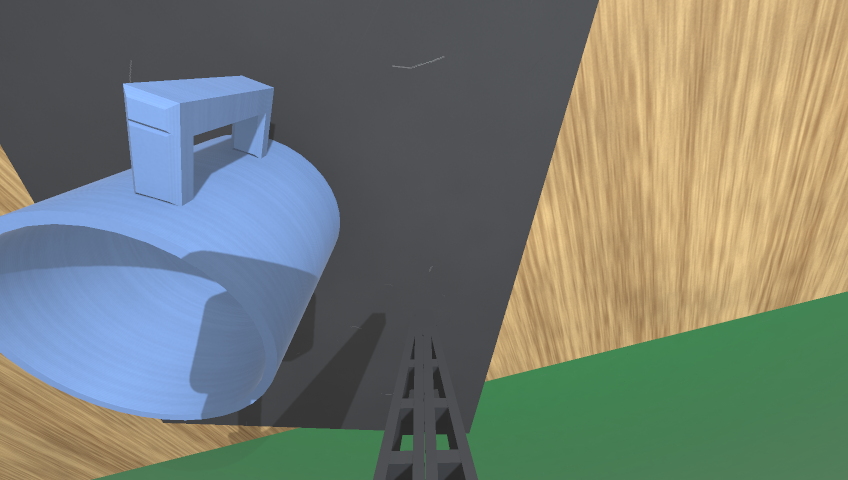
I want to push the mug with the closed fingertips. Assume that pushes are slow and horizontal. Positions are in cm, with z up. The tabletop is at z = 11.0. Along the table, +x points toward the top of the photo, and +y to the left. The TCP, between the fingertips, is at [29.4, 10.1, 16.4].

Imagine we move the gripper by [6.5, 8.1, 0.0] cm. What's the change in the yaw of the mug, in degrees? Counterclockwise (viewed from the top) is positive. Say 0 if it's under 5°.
37
